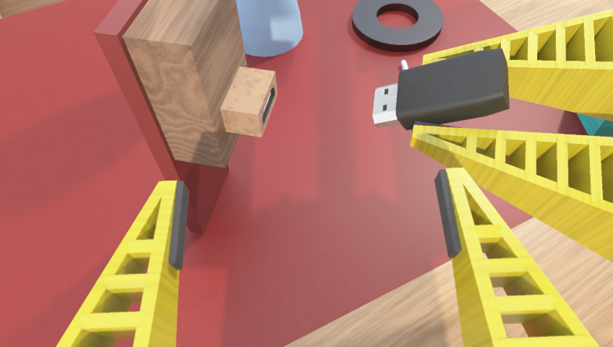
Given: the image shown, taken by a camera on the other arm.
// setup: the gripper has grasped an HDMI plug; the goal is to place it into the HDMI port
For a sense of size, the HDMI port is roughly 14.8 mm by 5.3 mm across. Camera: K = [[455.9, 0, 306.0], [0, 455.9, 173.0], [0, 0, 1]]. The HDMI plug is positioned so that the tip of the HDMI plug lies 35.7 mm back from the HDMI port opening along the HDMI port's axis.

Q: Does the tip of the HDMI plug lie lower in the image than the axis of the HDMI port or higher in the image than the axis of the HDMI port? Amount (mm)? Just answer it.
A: 4 mm higher
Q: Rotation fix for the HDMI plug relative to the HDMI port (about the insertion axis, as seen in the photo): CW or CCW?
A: CW
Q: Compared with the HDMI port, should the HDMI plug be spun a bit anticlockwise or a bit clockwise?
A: clockwise
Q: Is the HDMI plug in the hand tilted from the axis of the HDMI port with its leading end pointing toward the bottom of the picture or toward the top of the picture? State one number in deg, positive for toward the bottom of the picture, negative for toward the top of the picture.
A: +18
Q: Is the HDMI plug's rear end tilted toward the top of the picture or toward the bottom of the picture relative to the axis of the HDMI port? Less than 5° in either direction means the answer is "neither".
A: Up
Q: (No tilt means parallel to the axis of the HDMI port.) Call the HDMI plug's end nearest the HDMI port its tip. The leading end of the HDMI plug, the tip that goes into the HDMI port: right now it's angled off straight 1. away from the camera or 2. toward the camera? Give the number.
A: 1
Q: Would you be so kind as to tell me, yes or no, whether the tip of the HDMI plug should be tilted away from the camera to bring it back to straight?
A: No
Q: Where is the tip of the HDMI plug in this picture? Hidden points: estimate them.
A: [376, 106]
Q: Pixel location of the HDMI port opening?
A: [268, 104]
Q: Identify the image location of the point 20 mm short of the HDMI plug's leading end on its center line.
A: [437, 92]
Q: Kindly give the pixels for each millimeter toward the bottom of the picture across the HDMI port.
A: 3.0
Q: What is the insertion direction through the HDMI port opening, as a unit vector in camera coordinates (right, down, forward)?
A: [-0.97, -0.16, 0.15]
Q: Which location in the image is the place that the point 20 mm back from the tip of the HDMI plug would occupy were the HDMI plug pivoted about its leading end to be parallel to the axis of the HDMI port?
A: [439, 115]
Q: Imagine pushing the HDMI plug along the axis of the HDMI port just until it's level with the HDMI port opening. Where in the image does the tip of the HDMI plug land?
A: [269, 90]
